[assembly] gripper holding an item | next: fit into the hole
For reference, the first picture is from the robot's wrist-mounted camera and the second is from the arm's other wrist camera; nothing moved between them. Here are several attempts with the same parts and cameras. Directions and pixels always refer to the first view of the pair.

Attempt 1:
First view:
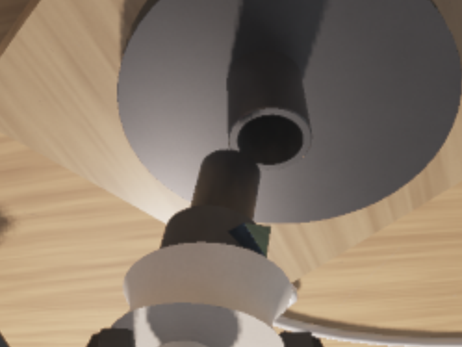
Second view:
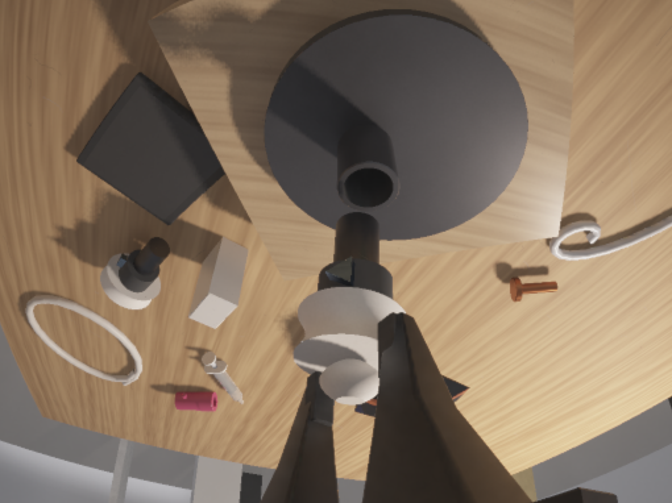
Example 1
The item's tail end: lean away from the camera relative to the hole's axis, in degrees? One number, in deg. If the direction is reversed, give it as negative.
2

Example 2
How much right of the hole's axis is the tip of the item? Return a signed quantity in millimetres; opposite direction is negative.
-10.3

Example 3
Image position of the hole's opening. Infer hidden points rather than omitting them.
(270, 140)

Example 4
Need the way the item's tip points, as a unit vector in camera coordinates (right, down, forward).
[0.19, -0.83, 0.52]

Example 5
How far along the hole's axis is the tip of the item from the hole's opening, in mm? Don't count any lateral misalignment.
8.5 mm

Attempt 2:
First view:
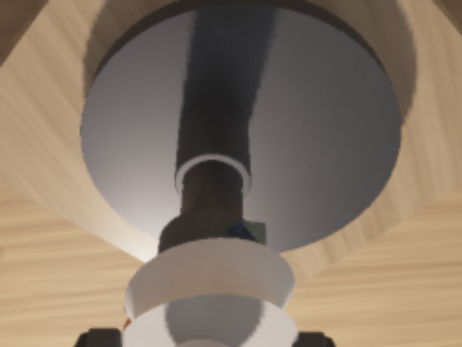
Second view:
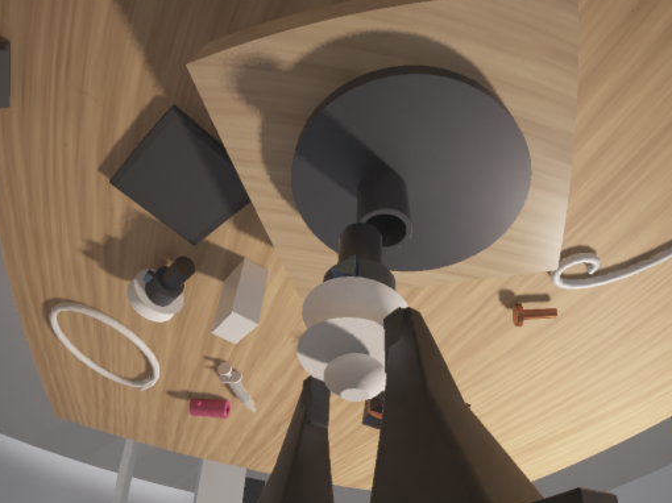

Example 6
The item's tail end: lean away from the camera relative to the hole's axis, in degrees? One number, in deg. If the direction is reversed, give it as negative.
0

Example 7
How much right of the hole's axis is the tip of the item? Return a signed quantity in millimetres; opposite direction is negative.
0.0

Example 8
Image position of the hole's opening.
(212, 183)

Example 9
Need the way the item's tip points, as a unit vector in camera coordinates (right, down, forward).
[0.06, -0.79, 0.61]

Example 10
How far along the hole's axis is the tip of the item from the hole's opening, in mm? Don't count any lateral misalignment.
11.4 mm

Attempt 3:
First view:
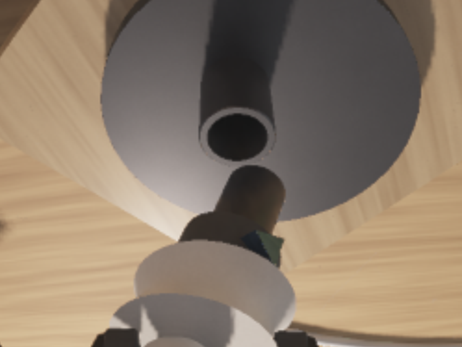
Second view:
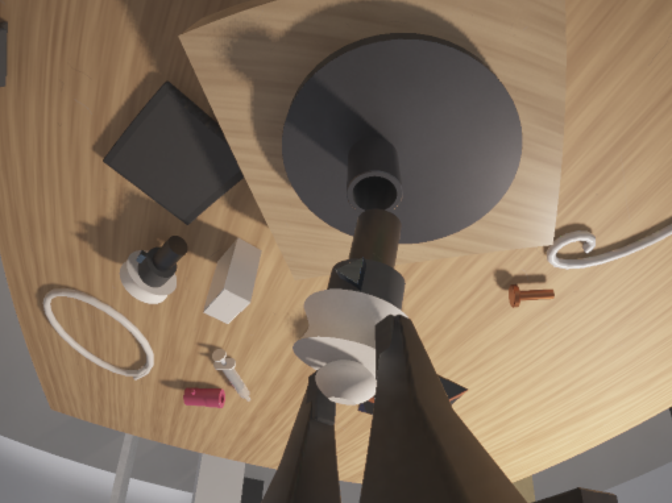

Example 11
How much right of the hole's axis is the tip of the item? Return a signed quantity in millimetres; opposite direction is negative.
4.5

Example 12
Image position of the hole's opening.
(237, 138)

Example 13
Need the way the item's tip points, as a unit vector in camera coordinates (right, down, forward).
[0.34, -0.75, 0.57]

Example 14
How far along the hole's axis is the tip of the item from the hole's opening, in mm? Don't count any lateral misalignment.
22.2 mm
